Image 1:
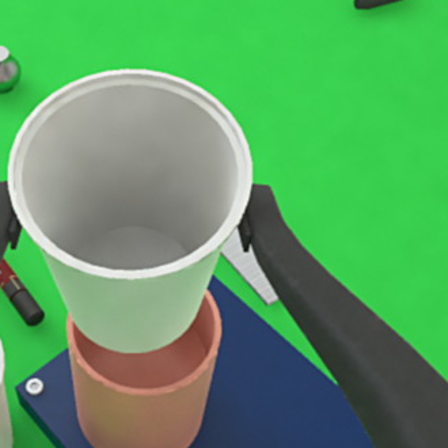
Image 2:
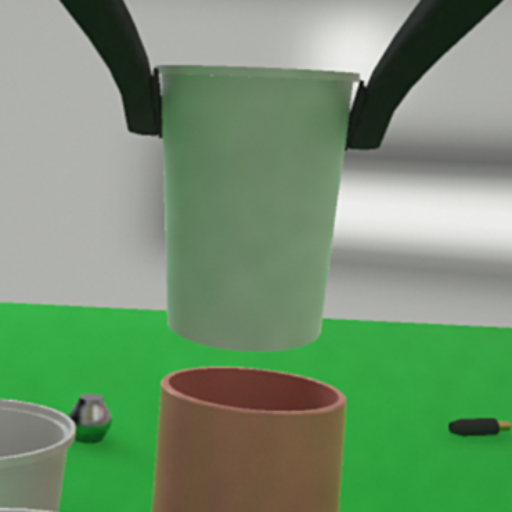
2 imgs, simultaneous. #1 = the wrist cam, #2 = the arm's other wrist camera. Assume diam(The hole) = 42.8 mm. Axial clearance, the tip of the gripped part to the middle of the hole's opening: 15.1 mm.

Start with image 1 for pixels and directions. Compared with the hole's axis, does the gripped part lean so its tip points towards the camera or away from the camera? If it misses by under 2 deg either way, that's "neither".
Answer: away
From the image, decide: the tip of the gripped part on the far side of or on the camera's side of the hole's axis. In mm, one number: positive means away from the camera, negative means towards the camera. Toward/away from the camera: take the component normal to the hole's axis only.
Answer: 3.1
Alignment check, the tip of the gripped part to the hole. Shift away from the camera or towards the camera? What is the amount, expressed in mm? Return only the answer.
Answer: towards, 3.1 mm
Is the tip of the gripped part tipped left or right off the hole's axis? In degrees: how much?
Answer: right, 0.9 deg
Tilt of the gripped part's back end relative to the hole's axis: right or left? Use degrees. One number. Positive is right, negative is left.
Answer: -0.9
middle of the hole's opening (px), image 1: x=143, y=322
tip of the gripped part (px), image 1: x=132, y=286
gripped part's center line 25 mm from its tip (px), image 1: x=131, y=249
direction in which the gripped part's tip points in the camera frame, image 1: [0.03, 0.44, 0.90]
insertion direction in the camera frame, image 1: [0.01, 0.59, 0.81]
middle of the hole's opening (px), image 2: x=252, y=387
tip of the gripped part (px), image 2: x=243, y=324
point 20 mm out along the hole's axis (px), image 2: x=258, y=307
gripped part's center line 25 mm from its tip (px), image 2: x=248, y=228
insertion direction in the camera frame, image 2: [-0.07, 1.00, -0.03]
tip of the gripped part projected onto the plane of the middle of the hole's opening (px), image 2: x=239, y=383
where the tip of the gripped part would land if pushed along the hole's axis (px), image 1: x=132, y=313
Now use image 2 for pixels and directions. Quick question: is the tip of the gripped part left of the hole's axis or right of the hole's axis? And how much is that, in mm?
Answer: left, 3.5 mm
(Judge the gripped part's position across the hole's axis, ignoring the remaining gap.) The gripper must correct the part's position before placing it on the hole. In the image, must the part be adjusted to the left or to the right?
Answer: To the right
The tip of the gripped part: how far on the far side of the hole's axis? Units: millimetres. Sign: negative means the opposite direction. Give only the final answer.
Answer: 3.1
